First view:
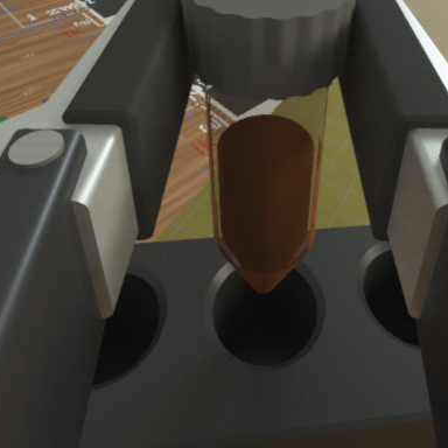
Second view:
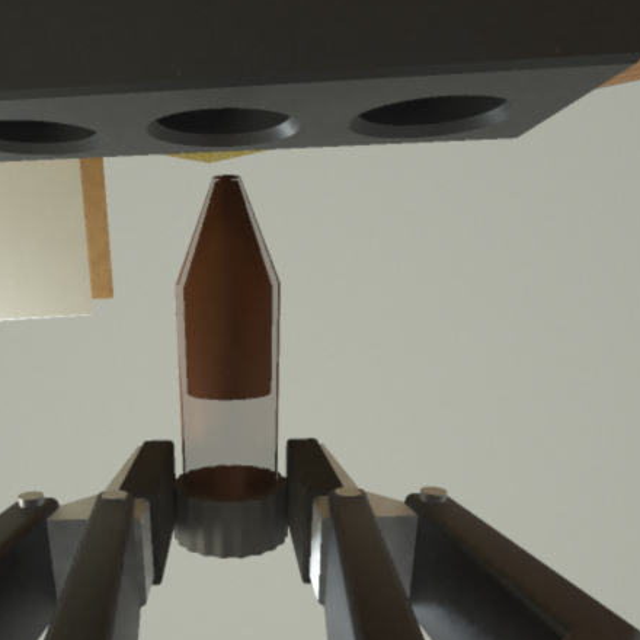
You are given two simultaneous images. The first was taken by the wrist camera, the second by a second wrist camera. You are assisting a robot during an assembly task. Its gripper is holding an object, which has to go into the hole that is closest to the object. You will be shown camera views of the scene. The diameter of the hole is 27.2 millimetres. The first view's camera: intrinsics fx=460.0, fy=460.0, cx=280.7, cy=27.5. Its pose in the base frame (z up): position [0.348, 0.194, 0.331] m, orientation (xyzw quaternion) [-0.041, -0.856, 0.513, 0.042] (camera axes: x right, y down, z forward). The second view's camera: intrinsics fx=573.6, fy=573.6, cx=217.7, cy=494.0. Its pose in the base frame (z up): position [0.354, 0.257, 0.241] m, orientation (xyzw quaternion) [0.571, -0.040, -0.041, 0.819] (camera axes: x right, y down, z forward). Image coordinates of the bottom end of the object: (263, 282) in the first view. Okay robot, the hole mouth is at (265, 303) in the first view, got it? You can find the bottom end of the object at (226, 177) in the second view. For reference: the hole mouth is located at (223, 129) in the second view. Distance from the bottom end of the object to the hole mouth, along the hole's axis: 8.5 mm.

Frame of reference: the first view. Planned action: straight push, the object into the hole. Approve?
Yes. It's lined up and straight, so guide it straight in.
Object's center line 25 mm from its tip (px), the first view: (264, 212)
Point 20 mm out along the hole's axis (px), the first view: (266, 252)
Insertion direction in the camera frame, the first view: [-0.03, 0.88, 0.47]
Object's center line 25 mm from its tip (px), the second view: (228, 303)
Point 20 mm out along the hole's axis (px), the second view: (224, 237)
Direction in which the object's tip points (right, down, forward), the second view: [-0.02, -0.94, -0.35]
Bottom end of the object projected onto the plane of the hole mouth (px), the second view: (226, 129)
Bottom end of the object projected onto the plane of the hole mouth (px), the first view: (262, 302)
